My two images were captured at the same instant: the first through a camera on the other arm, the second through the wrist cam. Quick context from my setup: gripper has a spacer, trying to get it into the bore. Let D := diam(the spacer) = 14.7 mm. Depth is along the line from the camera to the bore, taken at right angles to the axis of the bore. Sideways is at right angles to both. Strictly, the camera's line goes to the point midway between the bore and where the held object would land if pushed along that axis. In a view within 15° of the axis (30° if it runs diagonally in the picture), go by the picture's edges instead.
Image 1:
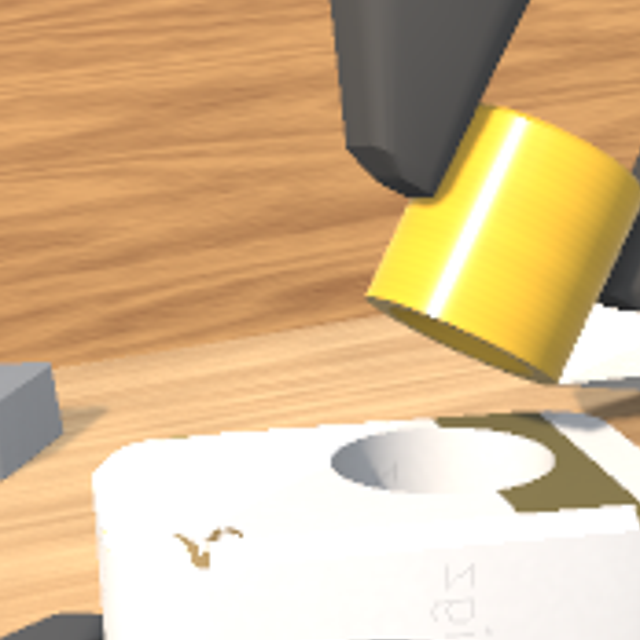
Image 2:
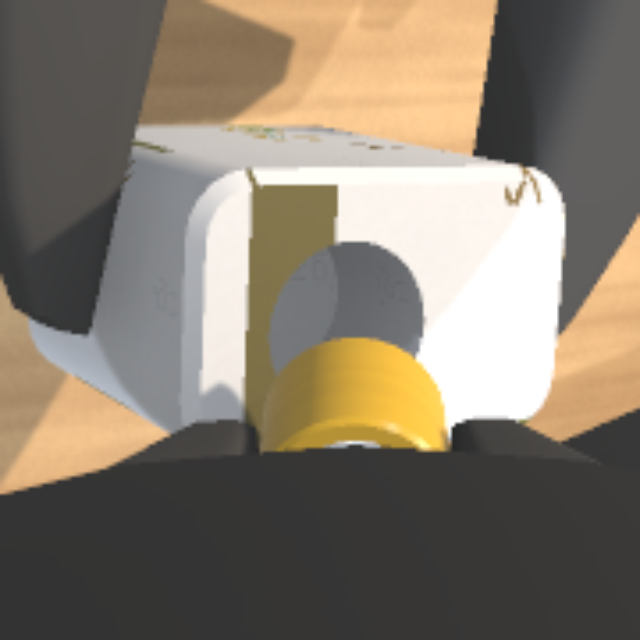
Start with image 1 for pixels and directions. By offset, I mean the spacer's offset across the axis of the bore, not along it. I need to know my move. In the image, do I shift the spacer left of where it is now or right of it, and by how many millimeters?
Left of it, 1 mm
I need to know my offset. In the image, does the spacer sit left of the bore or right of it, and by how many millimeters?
Right of it, 1 mm
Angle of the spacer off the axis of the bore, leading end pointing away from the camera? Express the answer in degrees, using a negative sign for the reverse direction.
-20
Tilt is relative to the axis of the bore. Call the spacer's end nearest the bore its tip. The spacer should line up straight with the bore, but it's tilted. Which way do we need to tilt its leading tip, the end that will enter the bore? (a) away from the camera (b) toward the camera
a
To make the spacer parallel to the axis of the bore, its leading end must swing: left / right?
right
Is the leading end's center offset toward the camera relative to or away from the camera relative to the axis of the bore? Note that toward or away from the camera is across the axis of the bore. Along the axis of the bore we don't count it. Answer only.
away
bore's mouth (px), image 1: x=442, y=459
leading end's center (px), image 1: x=460, y=341
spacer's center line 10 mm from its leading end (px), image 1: x=521, y=211
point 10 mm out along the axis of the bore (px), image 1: x=441, y=313
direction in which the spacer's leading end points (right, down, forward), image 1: [-0.42, 0.91, 0.01]
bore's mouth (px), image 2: x=348, y=329
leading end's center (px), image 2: x=354, y=421
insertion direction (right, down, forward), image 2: [-0.51, -0.21, 0.84]
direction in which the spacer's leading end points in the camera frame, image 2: [0.00, -0.40, 0.91]
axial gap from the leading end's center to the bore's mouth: 6 mm
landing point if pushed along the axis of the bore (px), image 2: x=315, y=402
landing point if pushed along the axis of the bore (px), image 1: x=460, y=431
